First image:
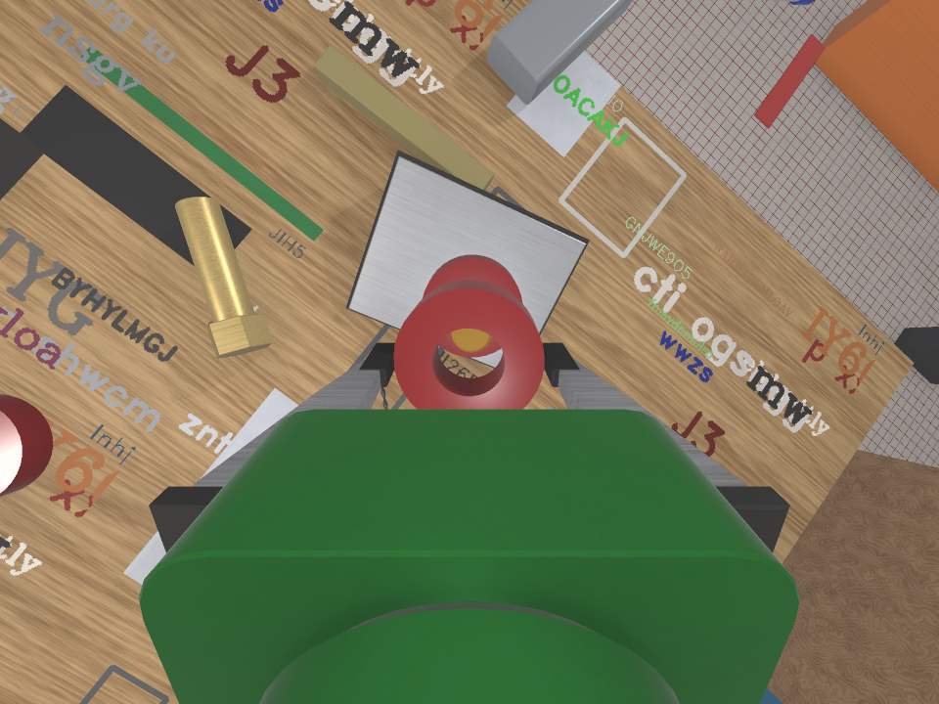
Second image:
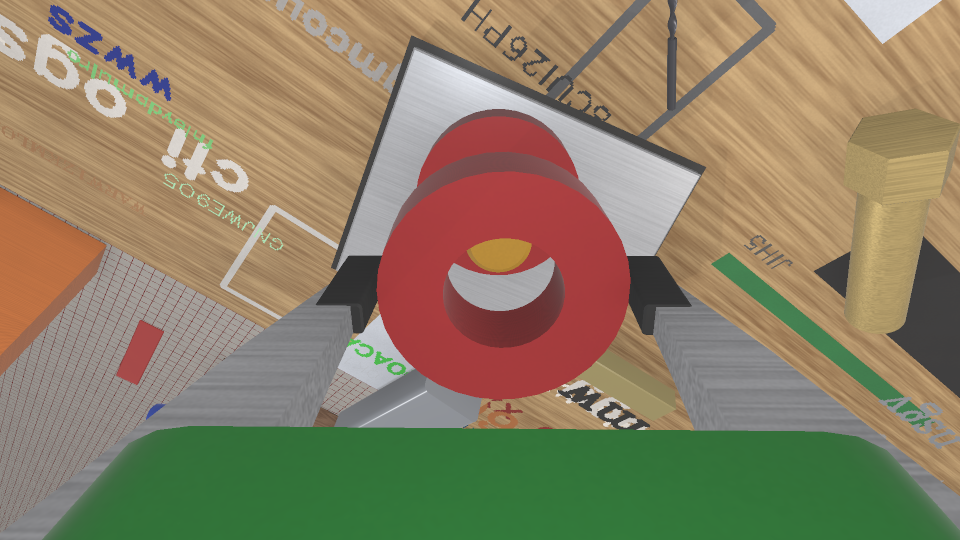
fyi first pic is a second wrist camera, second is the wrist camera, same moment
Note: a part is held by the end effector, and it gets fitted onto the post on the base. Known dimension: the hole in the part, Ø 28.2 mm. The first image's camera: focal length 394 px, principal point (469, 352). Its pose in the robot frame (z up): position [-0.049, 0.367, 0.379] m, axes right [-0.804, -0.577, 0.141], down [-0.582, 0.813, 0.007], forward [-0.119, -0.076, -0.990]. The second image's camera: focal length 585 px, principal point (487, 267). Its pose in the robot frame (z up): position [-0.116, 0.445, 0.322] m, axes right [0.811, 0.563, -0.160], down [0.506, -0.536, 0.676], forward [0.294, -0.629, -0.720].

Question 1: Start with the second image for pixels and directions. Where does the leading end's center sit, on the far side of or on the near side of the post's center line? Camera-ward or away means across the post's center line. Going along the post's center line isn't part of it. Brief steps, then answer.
The second image: leading end at (500, 263), post at (498, 243)
The first image: leading end at (470, 347), post at (471, 334)
Let g be the gap along the axis, d the offset away from the second image's camera, and s the offset to the right in the second image
s ≈ 0.6 mm
In the second image it looks 5.1 mm out along the axis: 0.35 g + 0.94 d = 5.1
In the first image it looks 5.9 mm out along the axis: 0.31 g - 0.95 d + 0.01 s = 5.9
Solving: g = 16.6 mm, d = -0.8 mm
Answer: near side
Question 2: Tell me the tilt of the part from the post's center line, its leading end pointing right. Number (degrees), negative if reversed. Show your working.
Leading end at (500, 263)
10 mm back along its center line: (502, 279)
If it were straight, that would be at (500, 278)
The difference has a component of 1.5 px right
At about 4.09 px/mm, that's 1.5 / 4.09 = 0.4 mm
Its back end leans asin(0.4 / 10) = 2° that way, so its leading end points left
Answer: -2
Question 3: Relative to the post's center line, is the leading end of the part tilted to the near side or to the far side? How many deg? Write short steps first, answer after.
If it were straight, the part would be seen about 22° from end-on
It's seen about 24° from end-on
Its back end leans 24 - 22 = 2° to the far side, so its leading end points to the near side
Answer: 2° to the near side
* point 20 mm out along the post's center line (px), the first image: (471, 349)
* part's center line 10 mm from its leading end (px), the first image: (469, 355)
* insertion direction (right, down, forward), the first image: [0.01, -0.35, 0.94]
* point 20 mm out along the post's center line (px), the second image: (498, 270)
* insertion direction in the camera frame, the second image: [0.02, -0.39, 0.92]
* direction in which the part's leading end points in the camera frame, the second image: [-0.02, -0.41, 0.91]
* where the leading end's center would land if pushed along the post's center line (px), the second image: (500, 241)
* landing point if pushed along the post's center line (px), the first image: (470, 335)
